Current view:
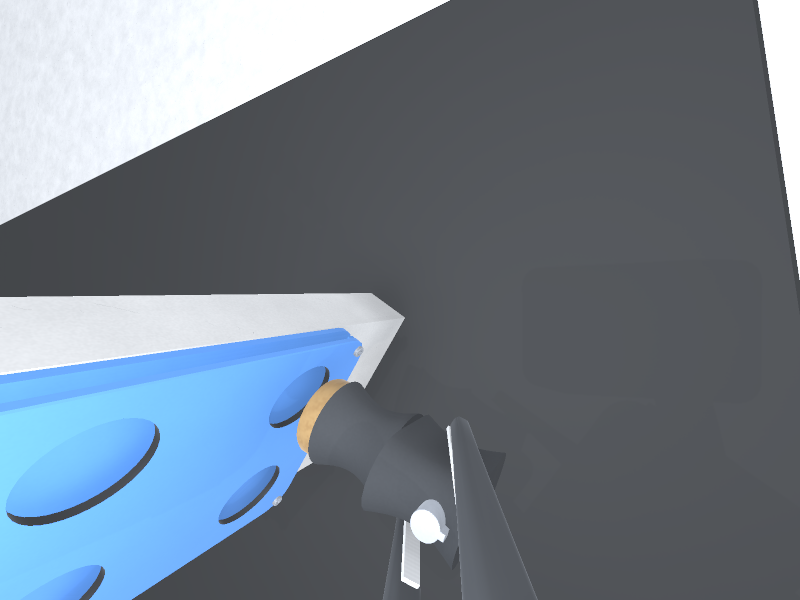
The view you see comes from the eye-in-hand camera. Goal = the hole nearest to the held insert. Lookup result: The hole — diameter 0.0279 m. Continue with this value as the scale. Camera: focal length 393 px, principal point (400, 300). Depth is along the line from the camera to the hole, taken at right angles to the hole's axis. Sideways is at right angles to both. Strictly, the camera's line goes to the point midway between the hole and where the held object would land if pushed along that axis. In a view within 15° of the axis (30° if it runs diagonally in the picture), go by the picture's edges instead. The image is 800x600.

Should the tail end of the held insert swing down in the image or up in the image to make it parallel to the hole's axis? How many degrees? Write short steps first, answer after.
Tip at (323, 413)
50 mm back along its center line: (449, 486)
If it were straight, that would be at (433, 518)
The difference has a component of 33.7 px up in the image
At about 3.45 px/mm, that's 33.7 / 3.45 = 9.8 mm
Its tail end leans asin(9.8 / 50) = 11° that way, so its tip points down in the image
Answer: Down, 11°

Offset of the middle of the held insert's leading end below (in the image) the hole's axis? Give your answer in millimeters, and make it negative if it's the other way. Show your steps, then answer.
Tip at (323, 413), hole at (301, 397)
Gap along the axis ≈ 10.9 mm
Pushed straight in, it lands at (303, 394)
Its miss has a component of 3.5 px up in the image
Scale that way ≈ 2.88 px/mm
Offset = 3.5 / 2.88 = 1.2 mm
Answer: -1.2

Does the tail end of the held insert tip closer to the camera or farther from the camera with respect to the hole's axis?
Closer

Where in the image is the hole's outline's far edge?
(311, 406)
